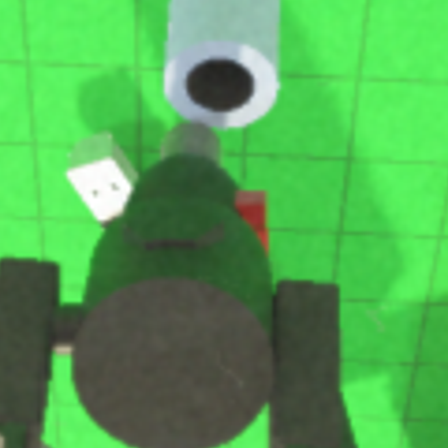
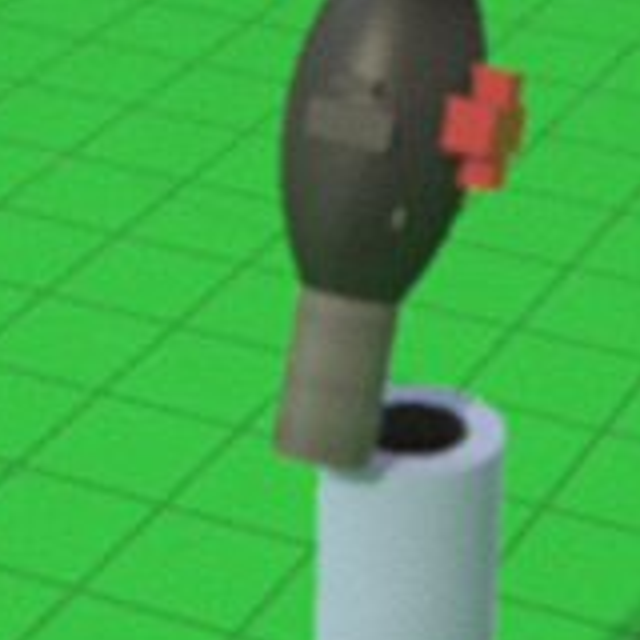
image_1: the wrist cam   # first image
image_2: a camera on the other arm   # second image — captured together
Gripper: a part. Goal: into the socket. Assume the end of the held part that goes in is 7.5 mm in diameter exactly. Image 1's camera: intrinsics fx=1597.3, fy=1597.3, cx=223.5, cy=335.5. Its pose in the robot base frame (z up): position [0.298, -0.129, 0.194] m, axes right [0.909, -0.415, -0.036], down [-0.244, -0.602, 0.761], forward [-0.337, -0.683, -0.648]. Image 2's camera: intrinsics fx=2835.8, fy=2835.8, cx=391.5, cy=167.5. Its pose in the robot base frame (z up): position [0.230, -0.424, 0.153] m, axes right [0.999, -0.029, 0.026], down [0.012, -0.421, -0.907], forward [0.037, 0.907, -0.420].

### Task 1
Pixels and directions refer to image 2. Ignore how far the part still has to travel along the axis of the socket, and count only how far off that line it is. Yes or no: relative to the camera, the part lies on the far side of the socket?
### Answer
No

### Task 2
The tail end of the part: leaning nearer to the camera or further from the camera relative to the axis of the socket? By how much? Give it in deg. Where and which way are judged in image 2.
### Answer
further, 19.8°

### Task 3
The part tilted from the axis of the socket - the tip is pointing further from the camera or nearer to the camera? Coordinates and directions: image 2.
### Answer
nearer

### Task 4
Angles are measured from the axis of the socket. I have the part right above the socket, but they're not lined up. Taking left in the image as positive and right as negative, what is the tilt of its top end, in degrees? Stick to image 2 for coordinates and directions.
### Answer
-9.2°
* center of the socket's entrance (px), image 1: [220, 85]
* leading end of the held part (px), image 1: [191, 148]
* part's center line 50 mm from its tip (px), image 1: [175, 337]
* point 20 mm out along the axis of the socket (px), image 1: [213, 203]
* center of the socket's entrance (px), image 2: [412, 428]
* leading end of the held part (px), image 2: [319, 456]
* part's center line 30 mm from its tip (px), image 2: [397, 46]
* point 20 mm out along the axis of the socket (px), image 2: [420, 184]
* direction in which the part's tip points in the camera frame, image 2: [-0.19, 0.98, 0.09]
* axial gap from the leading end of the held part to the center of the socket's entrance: 1.5 mm
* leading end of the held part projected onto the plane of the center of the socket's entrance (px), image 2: [319, 474]
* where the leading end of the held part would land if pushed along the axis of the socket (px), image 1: [192, 140]

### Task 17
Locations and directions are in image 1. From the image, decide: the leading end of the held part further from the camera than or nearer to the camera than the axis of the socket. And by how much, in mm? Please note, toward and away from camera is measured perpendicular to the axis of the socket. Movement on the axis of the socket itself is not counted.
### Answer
further, 9.2 mm

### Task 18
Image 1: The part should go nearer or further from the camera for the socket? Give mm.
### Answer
Nearer, 9.2 mm.
